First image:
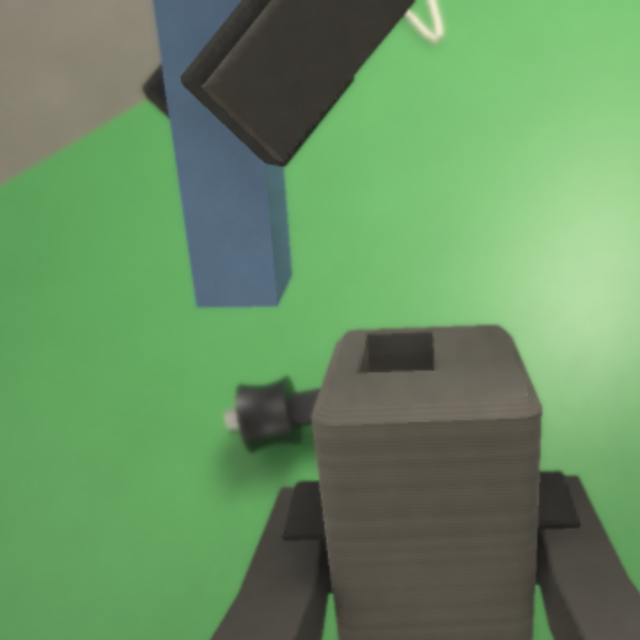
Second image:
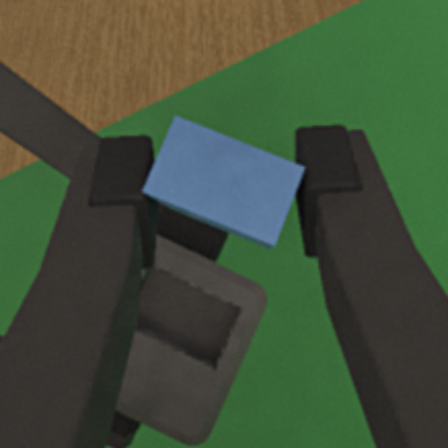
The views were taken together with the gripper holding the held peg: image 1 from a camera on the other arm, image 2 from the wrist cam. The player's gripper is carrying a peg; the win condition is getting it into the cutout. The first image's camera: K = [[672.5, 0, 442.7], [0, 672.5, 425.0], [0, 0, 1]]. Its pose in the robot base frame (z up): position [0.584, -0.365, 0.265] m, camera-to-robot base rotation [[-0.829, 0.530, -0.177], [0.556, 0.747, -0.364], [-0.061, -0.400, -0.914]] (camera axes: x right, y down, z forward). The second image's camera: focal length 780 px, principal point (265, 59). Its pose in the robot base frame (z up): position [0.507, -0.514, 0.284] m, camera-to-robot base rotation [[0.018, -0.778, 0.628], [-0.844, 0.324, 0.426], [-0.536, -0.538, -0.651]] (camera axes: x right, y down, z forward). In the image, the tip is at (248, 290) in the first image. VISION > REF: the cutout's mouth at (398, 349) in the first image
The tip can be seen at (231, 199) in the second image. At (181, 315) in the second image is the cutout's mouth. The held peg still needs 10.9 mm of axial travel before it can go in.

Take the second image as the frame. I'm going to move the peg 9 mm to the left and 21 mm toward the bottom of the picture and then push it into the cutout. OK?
Not yet. Tilt the peg's rear end 2.1° toward the top of the picture, pivoting on its tip. Twist it 3.0° clockwise, as seen from its rear end. Then make that move, and push it straight in.
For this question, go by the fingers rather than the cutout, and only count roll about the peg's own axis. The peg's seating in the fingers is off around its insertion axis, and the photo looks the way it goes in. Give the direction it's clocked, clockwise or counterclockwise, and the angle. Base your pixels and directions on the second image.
clockwise, 25.2°
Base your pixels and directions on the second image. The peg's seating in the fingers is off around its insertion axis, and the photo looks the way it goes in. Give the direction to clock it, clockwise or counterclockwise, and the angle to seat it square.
counterclockwise, 25.2°
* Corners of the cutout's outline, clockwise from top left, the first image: (366, 332), (432, 330), (435, 369), (358, 372)
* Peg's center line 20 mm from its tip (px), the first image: (234, 154)
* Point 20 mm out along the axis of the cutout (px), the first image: (391, 225)
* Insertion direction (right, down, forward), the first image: [0.03, 0.90, 0.43]
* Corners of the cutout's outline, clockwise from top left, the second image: (149, 264), (241, 309), (214, 368), (120, 322)
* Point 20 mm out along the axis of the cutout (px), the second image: (174, 319)
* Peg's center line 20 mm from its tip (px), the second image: (228, 190)
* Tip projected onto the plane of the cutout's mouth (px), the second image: (231, 205)
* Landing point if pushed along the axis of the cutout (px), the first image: (258, 355)
